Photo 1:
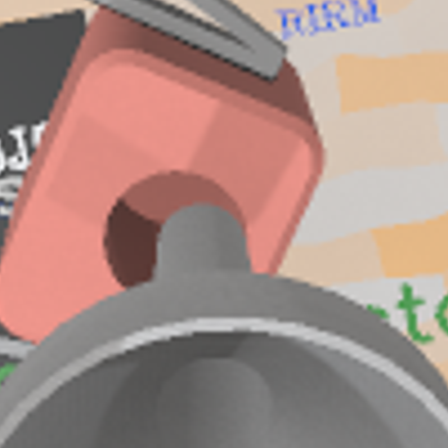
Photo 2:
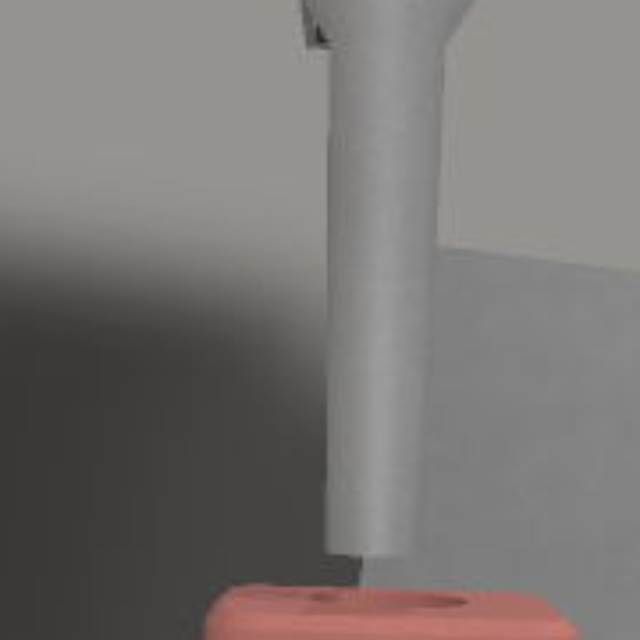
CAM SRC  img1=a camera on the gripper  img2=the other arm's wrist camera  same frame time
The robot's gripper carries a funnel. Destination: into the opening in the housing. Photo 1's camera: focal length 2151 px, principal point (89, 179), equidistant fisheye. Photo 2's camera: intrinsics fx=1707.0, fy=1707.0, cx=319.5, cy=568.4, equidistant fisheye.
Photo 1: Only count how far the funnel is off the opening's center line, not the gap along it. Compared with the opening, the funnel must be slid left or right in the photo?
Left

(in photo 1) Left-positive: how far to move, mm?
2.5 mm
